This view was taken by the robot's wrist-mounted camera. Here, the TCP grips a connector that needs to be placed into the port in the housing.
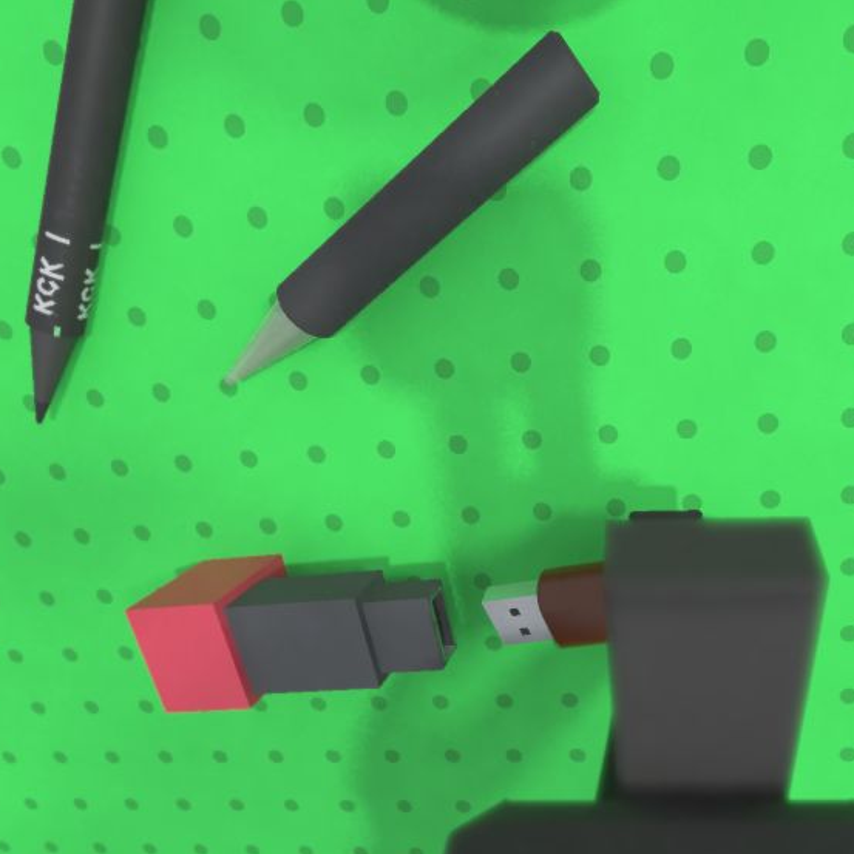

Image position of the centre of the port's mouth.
(443, 623)

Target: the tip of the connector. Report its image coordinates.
(495, 616)

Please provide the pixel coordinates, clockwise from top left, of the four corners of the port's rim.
(440, 589), (454, 644), (445, 658), (431, 601)

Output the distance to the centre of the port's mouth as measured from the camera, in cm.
14.1 cm

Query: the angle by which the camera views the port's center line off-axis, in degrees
67 deg

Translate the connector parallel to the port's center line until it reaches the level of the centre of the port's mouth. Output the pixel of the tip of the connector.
(444, 619)

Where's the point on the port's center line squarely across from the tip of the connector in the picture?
(494, 620)

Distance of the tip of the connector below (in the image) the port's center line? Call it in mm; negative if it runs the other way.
-0.7

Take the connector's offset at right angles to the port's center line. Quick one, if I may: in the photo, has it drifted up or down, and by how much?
Up, 0.7 mm

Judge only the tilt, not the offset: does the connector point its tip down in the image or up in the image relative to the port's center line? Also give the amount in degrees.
down, 3 deg

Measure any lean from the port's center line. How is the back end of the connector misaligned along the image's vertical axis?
Tilted up

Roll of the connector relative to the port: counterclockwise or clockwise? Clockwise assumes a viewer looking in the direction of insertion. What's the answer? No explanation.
counterclockwise

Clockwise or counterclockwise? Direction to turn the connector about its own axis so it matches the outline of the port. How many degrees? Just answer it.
clockwise, 16 deg

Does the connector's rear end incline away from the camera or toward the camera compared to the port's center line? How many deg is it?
toward, 7 deg

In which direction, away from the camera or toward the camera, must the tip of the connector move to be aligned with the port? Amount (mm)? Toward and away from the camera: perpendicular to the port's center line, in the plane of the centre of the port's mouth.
toward, 0.8 mm

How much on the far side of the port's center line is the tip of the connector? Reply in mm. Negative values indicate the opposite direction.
0.8
